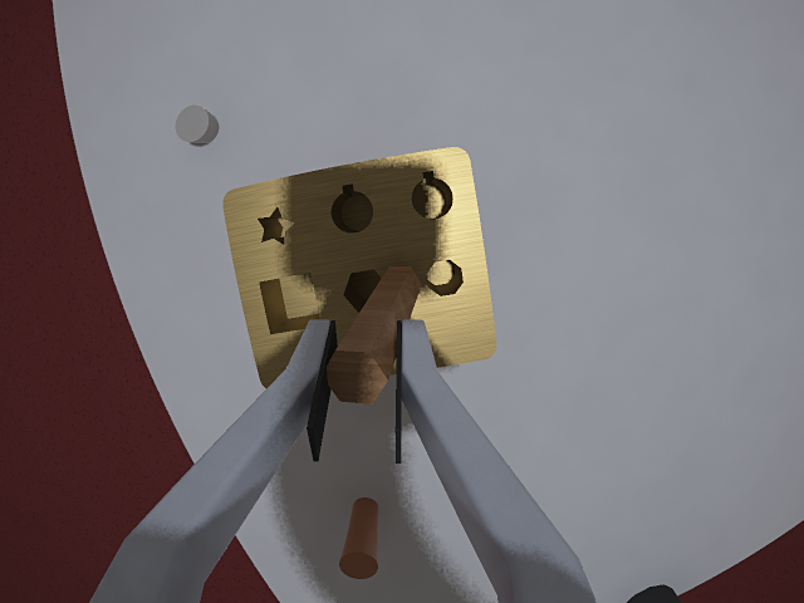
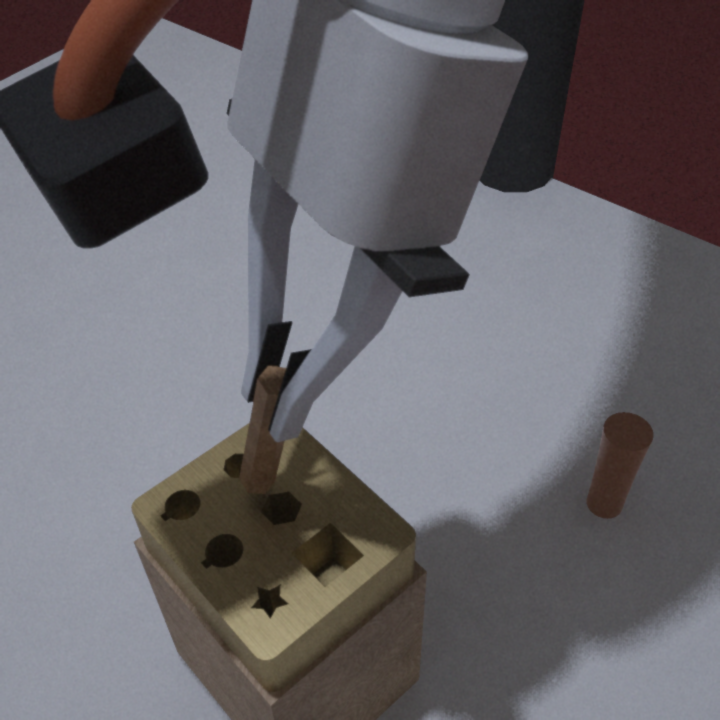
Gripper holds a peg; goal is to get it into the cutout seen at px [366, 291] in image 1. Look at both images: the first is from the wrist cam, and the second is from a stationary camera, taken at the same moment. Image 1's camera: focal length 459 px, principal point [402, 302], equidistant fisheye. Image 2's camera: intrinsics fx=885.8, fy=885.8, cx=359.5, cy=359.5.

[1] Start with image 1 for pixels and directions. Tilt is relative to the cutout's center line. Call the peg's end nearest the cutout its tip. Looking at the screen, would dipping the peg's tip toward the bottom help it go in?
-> Yes

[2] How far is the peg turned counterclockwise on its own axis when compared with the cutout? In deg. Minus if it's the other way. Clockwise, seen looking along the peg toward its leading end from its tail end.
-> -9

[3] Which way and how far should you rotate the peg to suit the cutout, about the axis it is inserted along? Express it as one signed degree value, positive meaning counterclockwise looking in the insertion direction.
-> +9°

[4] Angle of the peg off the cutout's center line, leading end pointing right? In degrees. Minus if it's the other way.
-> 8

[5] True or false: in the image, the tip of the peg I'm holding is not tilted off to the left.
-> True

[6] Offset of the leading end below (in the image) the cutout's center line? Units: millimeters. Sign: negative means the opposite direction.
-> -4

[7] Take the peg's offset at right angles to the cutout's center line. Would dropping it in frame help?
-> Yes
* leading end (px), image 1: [400, 284]
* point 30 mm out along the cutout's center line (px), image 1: [357, 307]
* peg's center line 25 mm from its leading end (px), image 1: [387, 310]
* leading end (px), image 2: [257, 479]
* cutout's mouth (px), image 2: [281, 508]
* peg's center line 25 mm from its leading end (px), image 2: [264, 444]
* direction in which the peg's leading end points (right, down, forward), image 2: [-0.20, 0.64, 0.74]
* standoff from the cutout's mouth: 8 mm
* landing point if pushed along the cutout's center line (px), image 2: [259, 490]
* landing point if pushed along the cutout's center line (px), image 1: [400, 280]
